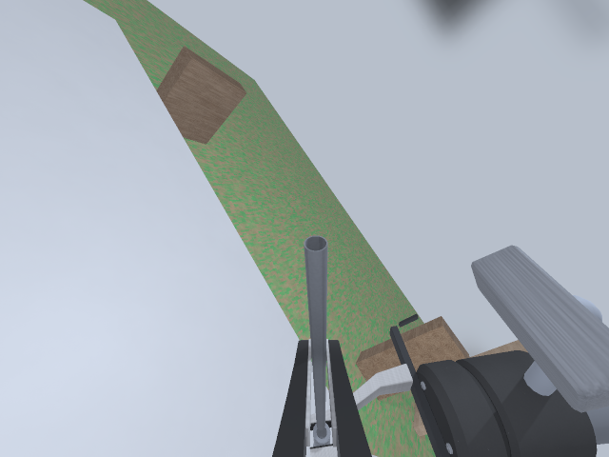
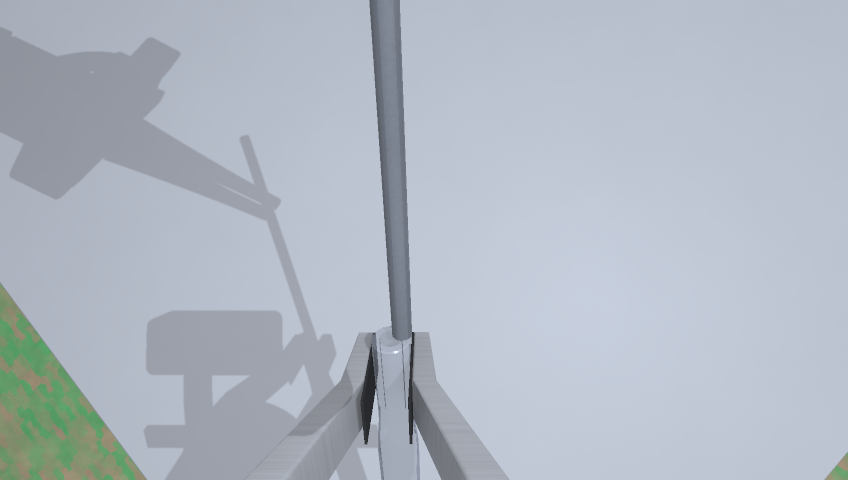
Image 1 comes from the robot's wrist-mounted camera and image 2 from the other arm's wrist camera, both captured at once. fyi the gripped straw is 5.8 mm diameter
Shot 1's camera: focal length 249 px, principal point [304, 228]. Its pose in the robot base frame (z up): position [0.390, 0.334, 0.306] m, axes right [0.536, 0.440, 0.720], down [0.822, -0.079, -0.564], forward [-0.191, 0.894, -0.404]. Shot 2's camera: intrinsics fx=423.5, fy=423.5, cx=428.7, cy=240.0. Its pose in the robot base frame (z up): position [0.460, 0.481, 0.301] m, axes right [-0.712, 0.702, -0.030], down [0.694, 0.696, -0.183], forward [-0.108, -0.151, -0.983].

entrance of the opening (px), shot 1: [321, 432]
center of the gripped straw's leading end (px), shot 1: [320, 424]
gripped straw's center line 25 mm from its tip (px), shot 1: [320, 413]
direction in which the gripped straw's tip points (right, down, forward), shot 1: [0.05, 0.77, 0.64]
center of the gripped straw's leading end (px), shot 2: [402, 333]
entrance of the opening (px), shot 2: [390, 338]
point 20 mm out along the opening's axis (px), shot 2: [386, 283]
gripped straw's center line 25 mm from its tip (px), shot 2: [398, 262]
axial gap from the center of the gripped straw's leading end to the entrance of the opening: 2 mm
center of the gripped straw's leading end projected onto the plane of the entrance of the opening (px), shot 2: [402, 338]
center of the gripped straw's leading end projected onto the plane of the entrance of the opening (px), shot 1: [320, 425]
